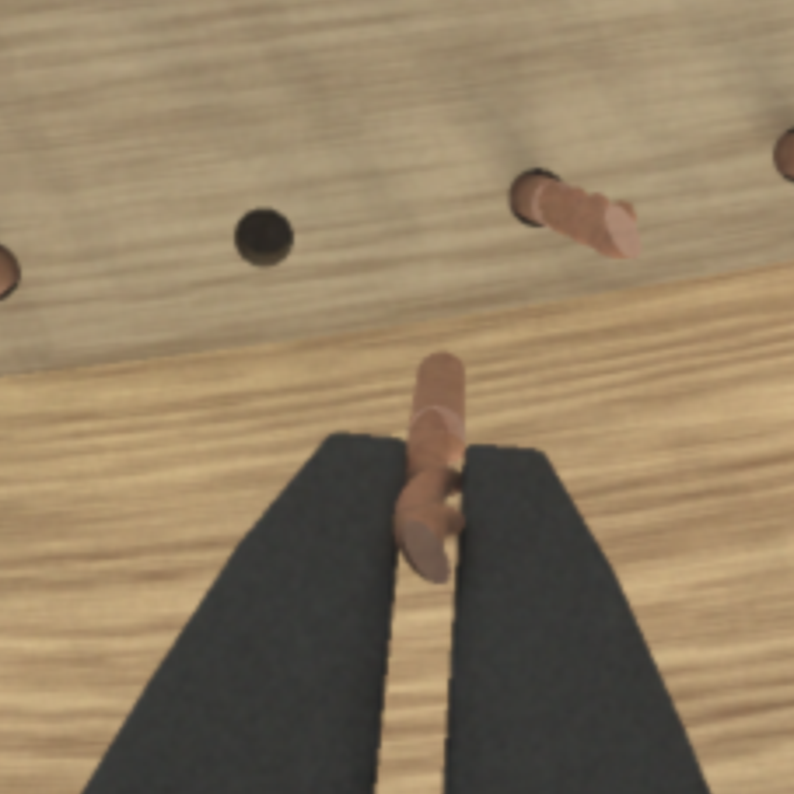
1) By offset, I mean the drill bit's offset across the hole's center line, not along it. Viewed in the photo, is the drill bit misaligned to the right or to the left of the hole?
Right

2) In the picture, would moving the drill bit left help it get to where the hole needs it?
Yes

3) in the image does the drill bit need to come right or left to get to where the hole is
left

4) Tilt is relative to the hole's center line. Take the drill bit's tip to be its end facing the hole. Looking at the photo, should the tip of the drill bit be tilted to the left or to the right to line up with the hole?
To the left.

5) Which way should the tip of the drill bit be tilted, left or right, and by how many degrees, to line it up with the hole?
Left, 6 degrees

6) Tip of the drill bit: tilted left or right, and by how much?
Right by 6°

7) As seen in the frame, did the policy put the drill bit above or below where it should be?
Below
